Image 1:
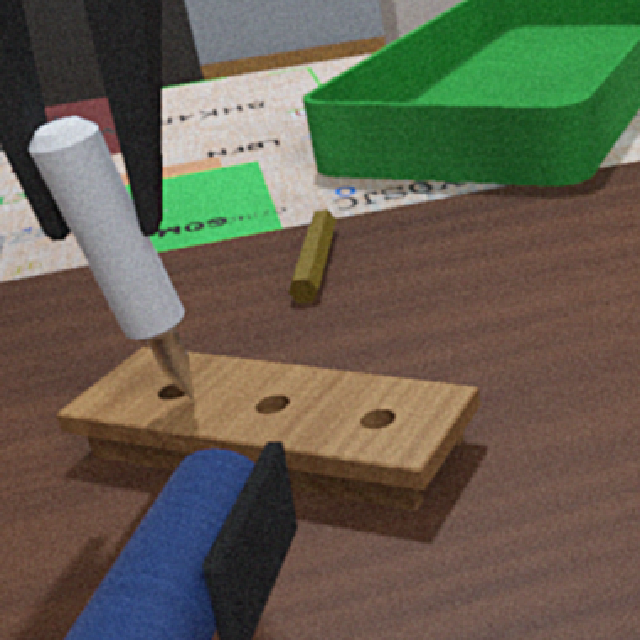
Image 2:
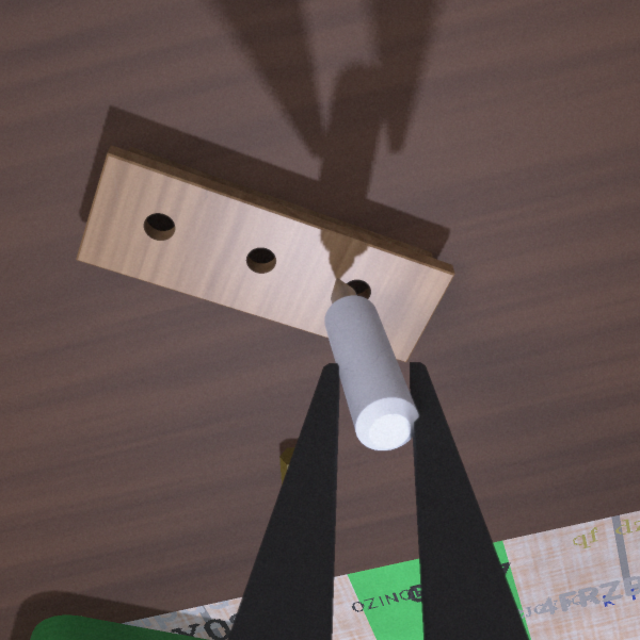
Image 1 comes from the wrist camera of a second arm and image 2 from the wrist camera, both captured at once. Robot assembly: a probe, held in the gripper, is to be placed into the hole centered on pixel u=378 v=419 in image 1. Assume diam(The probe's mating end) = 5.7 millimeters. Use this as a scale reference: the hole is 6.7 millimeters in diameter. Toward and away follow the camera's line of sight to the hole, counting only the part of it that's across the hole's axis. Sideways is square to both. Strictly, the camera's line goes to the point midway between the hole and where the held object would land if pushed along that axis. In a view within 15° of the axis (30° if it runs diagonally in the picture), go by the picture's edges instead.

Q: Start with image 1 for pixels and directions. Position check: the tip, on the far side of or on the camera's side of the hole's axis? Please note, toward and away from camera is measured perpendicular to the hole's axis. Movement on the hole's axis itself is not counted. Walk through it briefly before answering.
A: Image 1: tip at (191, 397), hole at (378, 419)
Image 2: tip at (337, 279), hole at (159, 227)
Let g be the gap along the axis, d the offset away from image 1's camera, and s the offset to the right in image 1
s ≈ -32.5 mm
In image 1 it looks 11.6 mm out along the axis: 0.84 g + 0.54 d + 0.06 s = 11.6
In image 2 it looks 40.6 mm across the axis (right is positive): 0.58 d - 0.81 s = 40.6
Solving: g = 0.3 mm, d = 24.6 mm
Answer: Far side

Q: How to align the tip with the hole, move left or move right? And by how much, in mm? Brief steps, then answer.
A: Tip at (191, 397), hole at (378, 419)
Gap along the axis ≈ 0.2 mm
Pushed straight in, it lands at (192, 398)
Its miss has a component of 175.0 px left
Scale that way ≈ 5.39 px/mm
Offset = 175.0 / 5.39 = 32.5 mm
Answer: 32.5 mm right

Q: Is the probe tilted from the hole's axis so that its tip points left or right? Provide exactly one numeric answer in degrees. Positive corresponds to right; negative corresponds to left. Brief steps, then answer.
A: Tip at (191, 397)
50 mm back along its center line: (78, 168)
If it were straight, that would be at (117, 156)
The difference has a component of 40.1 px left
At about 6.25 px/mm, that's 40.1 / 6.25 = 6.4 mm
Its back end leans asin(6.4 / 50) = 7° that way, so its tip points right
Answer: 7

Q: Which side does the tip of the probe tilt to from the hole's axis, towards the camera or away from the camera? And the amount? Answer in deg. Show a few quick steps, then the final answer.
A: If it were straight, the probe would be seen about 61° from end-on
It's seen about 60° from end-on
Its back end leans 61 - 60 = 1° towards the camera, so its tip points away from the camera
Answer: 1° away
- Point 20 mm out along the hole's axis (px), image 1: (359, 325)
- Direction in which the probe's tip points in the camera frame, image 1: [0.19, 0.81, 0.55]
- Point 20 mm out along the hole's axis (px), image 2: (146, 274)
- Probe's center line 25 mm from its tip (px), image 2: (356, 335)
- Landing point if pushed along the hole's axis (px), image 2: (337, 279)

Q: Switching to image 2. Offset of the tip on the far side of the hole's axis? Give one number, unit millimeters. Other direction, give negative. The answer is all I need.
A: 9.3

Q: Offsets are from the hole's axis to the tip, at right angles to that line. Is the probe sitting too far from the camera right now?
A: Yes
